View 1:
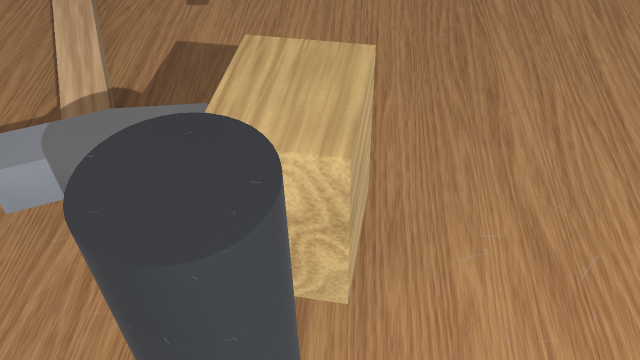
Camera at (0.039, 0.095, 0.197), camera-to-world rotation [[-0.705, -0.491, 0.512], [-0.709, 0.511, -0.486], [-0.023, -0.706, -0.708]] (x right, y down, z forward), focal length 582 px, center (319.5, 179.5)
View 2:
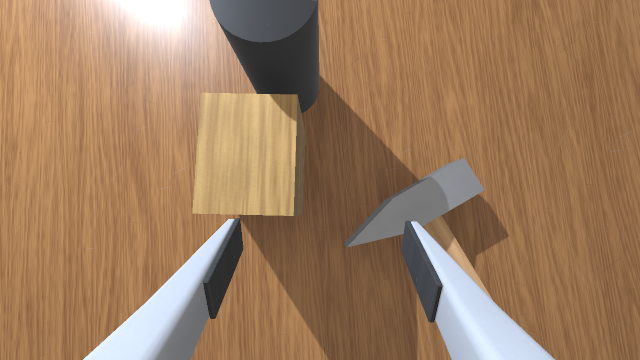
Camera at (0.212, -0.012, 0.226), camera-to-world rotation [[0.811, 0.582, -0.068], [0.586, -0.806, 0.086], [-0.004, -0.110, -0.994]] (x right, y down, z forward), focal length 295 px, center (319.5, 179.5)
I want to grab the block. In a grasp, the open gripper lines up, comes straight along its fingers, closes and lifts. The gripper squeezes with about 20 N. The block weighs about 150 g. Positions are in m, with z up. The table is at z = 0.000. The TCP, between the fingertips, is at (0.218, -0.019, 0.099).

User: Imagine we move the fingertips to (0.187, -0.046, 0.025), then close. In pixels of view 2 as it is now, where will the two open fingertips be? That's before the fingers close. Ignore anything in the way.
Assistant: (211, 230) and (312, 232)

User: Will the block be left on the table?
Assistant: Yes.

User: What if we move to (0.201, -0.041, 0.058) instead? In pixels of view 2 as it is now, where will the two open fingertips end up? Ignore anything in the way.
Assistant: (214, 241) and (335, 243)

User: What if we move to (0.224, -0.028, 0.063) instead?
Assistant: (260, 248) and (385, 250)
